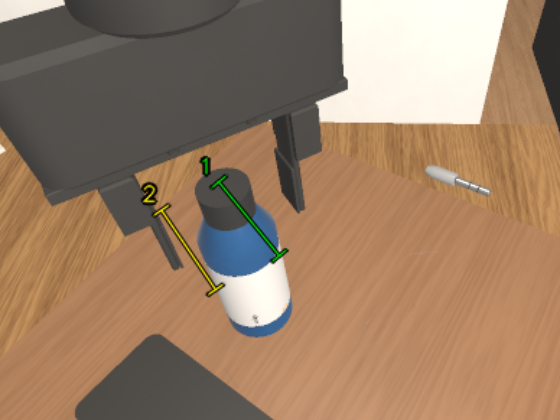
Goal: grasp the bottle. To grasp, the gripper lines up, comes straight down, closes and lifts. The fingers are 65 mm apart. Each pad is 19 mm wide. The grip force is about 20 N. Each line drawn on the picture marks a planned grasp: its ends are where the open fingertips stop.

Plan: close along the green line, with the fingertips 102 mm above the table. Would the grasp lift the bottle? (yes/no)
yes
